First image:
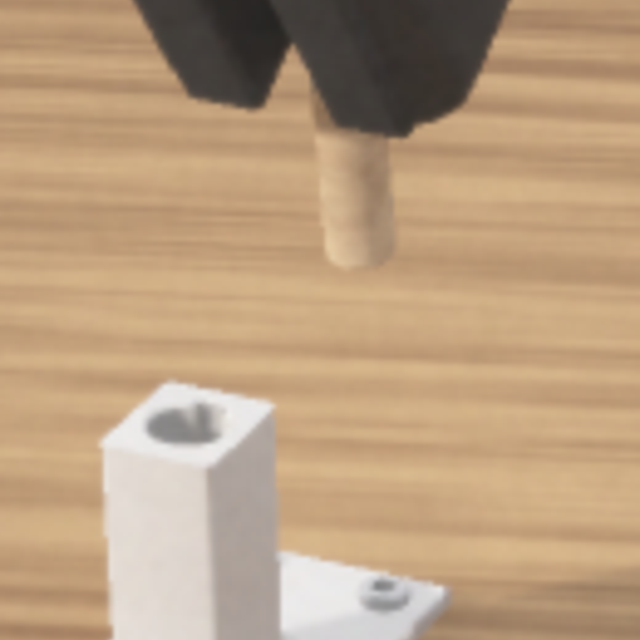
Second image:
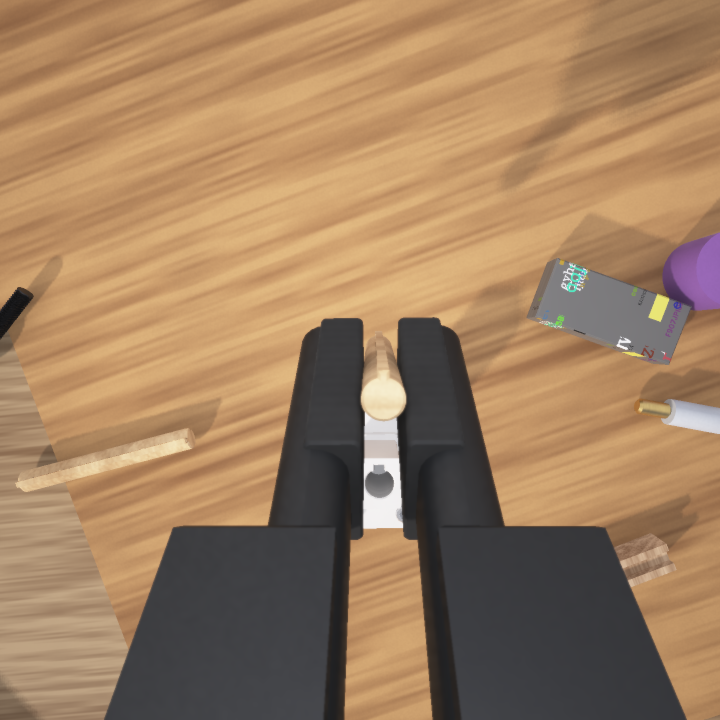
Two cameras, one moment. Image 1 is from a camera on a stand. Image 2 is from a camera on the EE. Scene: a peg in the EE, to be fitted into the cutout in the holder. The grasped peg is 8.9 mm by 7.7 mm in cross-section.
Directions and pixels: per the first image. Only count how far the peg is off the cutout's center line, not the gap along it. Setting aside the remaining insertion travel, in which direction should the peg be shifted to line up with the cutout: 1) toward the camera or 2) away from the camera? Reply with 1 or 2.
1
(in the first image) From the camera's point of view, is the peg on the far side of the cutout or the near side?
The far side
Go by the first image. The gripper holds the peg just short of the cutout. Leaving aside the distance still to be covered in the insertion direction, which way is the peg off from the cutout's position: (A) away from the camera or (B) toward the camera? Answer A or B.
A
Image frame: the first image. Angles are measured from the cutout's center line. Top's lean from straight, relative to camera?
6° toward the camera.
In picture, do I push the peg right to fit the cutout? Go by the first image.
No
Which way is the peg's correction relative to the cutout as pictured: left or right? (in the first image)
Left
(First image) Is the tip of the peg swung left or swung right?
It's swung right.
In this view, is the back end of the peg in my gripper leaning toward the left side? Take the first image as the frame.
Yes
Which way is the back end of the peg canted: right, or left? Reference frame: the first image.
It's canted left.
